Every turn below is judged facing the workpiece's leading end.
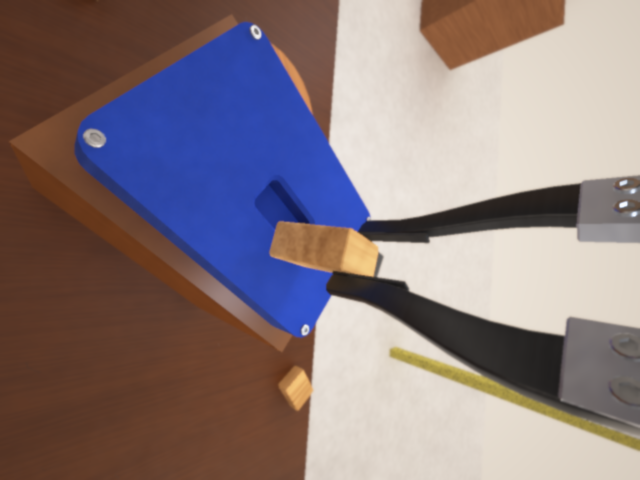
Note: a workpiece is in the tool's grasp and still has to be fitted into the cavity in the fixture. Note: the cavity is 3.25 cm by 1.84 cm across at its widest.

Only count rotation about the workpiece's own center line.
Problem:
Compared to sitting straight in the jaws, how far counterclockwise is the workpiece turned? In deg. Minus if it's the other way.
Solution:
-26
